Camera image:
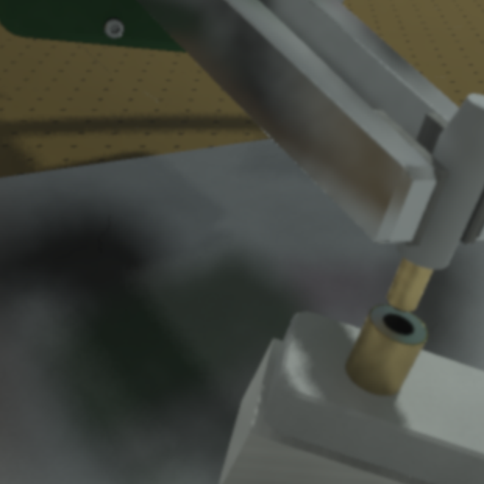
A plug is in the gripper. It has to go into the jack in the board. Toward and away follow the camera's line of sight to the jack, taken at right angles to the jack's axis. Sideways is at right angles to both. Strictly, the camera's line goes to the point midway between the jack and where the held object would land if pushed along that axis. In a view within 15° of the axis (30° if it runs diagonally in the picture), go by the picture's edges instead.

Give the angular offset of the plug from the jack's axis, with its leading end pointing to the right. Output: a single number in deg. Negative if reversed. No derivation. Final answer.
2.4
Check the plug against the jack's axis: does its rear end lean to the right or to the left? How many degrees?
Left, 2.4°
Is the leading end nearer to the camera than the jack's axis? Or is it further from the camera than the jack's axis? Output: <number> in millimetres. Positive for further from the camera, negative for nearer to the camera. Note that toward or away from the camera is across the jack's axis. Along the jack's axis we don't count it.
2.5
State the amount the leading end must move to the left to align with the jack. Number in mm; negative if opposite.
-1.3
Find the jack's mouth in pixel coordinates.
(398, 324)
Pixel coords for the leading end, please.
(400, 305)
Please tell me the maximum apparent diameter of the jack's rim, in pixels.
34 px
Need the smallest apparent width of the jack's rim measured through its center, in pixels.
18 px
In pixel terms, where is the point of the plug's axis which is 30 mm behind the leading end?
(466, 151)
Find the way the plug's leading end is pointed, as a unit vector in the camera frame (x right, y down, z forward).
[-0.27, 0.77, 0.58]
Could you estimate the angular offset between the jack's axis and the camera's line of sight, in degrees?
58.2°
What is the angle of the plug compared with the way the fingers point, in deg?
90.0°
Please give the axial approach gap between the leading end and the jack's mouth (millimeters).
2.1 mm
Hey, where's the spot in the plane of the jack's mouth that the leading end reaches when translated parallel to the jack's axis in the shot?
(395, 314)
